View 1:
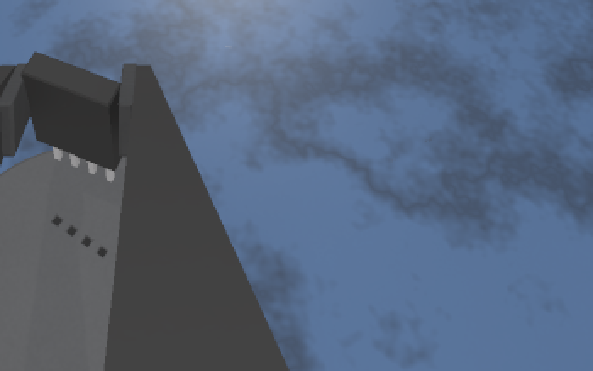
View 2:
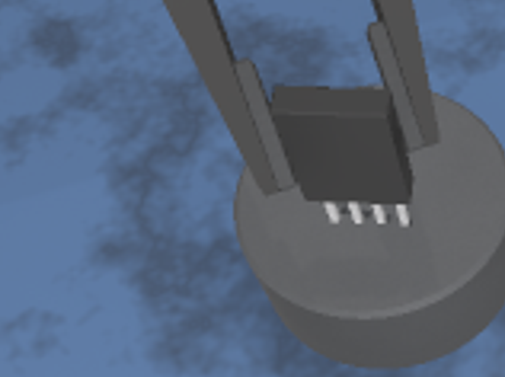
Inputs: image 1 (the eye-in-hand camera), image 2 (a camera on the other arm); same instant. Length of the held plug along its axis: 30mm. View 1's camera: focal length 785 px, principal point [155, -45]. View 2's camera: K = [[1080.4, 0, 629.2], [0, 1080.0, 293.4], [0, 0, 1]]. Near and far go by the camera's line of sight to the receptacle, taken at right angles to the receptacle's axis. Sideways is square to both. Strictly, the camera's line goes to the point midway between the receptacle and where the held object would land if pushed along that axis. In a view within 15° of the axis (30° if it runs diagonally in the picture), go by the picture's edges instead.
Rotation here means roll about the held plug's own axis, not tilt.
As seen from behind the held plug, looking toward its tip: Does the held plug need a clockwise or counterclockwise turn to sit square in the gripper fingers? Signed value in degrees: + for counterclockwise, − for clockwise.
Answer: +23
